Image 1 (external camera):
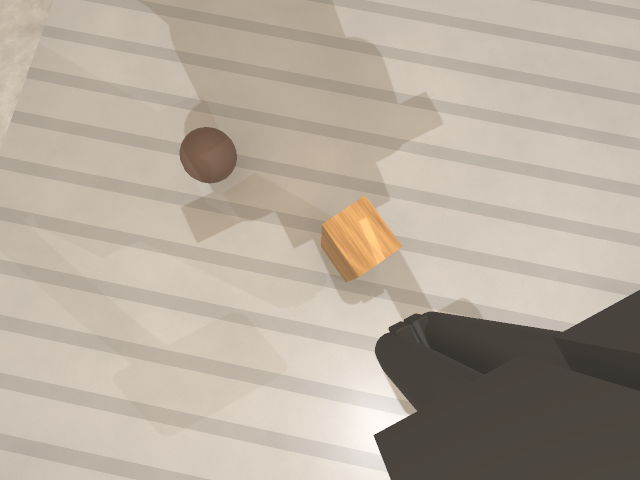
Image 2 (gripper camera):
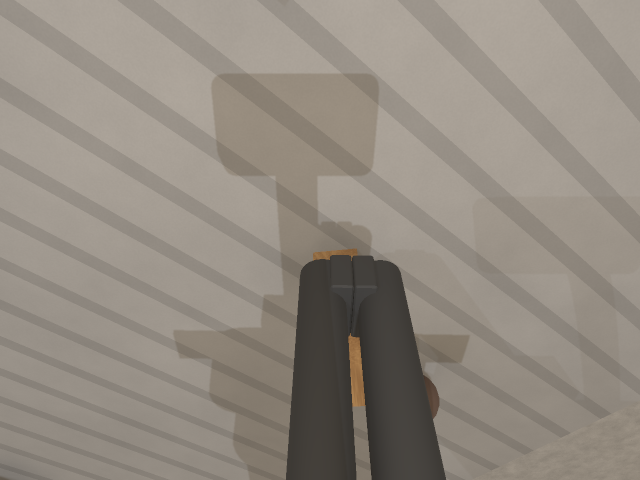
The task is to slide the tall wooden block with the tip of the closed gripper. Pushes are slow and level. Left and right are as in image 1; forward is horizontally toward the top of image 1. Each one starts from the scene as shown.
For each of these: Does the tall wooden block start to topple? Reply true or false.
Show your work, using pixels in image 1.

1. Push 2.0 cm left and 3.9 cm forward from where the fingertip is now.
Center of mass: [353, 246]
Path: [414, 344] to [362, 244]
The push is 6.1 cm up, and the edge of the base is 1.3 cm past the center of mass.
Tipping takes table friction over about 0.2, and most tables have more.
Answer: true

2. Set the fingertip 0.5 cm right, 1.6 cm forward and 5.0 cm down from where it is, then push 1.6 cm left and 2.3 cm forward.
Center of mass: [353, 246]
Path: [397, 301] to [367, 257]
The push is 1.1 cm up, and the edge of the base is 1.3 cm past the center of mass.
Tipping takes table friction over about 1.2, and most tables have less.
Answer: false

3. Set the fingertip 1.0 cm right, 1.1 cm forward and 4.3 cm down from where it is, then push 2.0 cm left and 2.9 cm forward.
Center of mass: [353, 246]
Path: [409, 311] to [369, 253]
The push is 1.8 cm up, and the edge of the base is 1.4 cm past the center of mass.
Tipping takes table friction over about 0.8, and most tables have less.
Answer: false

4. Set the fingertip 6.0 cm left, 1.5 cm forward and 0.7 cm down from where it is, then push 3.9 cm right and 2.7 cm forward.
Center of mass: [353, 246]
Path: [265, 304] to [357, 241]
The push is 5.4 cm up, and the edge of the base is 1.0 cm past the center of mass.
Tipping takes table friction over about 0.2, and most tables have more.
Answer: true

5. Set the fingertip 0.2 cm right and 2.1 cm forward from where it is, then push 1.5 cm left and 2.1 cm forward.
Center of mass: [353, 246]
Path: [418, 289] to [380, 236]
The push is 6.1 cm up, and the edge of the base is 1.4 cm past the center of mass.
Tipping takes table friction over about 0.2, and most tables have more.
Answer: true

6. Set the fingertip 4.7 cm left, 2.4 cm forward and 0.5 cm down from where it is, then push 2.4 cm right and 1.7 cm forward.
Center of mass: [353, 246]
Path: [295, 283] to [352, 243]
The push is 5.6 cm up, and the edge of the base is 1.0 cm past the center of mass.
Tipping takes table friction over about 0.2, and most tables have more.
Answer: true
